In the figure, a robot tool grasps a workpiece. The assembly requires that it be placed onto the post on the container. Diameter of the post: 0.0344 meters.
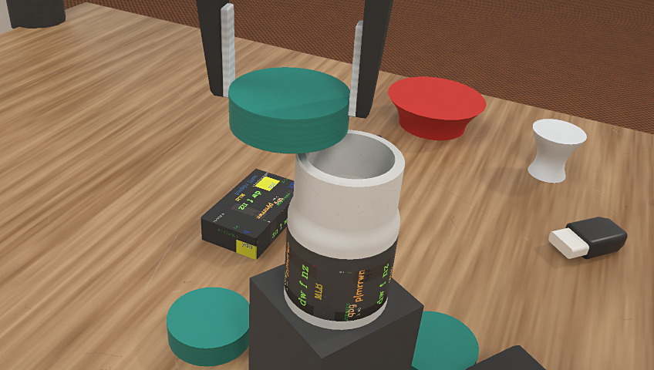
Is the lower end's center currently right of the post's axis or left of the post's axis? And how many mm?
left, 20.0 mm
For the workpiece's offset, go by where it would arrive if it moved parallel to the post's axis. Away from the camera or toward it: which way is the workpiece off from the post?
away
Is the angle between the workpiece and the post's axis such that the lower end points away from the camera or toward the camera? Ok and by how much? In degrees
toward, 0.2 deg
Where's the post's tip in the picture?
(350, 154)
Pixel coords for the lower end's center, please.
(289, 124)
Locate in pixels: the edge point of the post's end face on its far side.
(350, 129)
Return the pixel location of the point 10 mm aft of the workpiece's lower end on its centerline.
(290, 95)
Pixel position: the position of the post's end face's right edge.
(402, 158)
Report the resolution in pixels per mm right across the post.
3.2
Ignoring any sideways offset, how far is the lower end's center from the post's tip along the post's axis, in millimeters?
5.3 mm
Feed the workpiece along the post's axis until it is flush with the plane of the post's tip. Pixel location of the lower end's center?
(288, 139)
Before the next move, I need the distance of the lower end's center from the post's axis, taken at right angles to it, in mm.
21.2 mm
